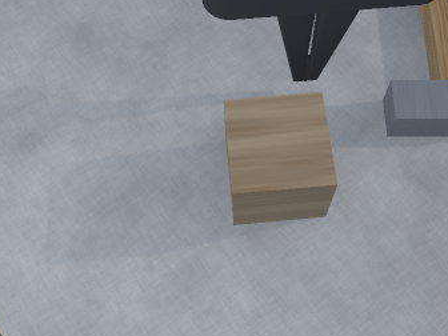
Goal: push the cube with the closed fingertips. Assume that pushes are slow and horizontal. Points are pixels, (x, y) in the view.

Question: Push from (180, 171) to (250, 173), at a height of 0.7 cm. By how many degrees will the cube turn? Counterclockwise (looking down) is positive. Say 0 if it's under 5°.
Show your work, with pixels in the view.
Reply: In the view, it goes mostly right.
The center of mass is at (276, 160). Projected to the push's height, it's at (274, 174).
The push's line passes through the center of mass.
Pushing right, through the center of mass, slides it with almost no turn.
Answer: 0
